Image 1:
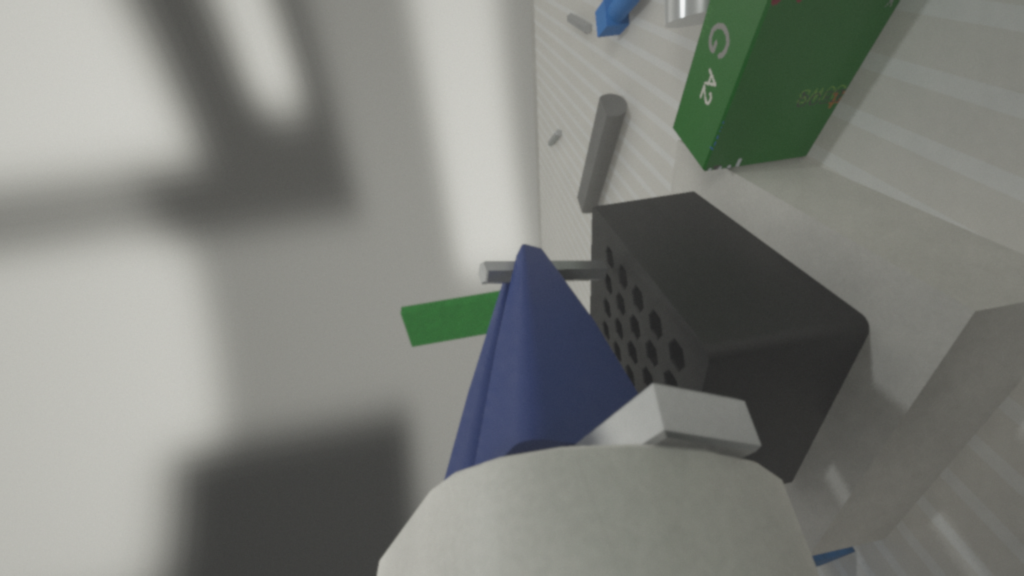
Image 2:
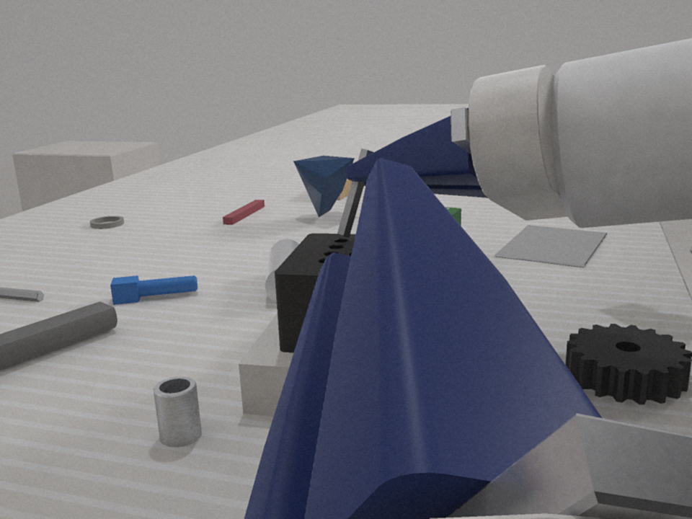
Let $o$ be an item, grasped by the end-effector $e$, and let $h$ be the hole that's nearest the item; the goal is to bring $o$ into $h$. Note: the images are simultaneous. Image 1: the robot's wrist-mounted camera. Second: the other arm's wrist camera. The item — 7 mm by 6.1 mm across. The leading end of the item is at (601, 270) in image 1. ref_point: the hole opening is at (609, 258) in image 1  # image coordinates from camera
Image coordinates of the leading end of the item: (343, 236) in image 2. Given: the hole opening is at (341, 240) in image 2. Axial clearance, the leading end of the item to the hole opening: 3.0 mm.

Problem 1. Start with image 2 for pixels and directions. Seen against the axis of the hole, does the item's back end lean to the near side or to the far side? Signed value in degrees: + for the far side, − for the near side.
15

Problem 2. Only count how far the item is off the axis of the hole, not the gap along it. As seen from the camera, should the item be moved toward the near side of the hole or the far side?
far

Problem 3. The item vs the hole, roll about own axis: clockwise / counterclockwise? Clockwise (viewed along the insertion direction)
Clockwise

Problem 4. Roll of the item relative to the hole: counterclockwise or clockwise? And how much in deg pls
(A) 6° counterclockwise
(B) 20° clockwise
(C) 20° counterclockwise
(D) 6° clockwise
B

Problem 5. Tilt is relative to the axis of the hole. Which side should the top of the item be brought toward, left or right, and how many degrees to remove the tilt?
Left, 18°

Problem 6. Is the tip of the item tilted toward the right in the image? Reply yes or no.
no

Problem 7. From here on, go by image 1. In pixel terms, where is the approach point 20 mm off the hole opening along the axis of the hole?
(549, 267)

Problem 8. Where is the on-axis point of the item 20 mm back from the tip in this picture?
(549, 271)

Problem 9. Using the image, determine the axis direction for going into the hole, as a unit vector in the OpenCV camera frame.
[0.98, -0.16, 0.08]

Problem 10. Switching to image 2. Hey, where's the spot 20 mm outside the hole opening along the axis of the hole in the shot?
(339, 199)

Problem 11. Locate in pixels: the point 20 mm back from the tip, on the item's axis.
(354, 195)

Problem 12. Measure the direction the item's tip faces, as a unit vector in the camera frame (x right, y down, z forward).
[-0.27, 0.96, 0.05]

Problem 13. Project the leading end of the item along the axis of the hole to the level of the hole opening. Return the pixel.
(343, 242)

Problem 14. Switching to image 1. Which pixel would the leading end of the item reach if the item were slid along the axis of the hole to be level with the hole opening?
(610, 268)

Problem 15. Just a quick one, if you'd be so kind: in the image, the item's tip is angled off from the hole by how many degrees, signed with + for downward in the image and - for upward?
+7°

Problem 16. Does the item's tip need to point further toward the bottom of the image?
No
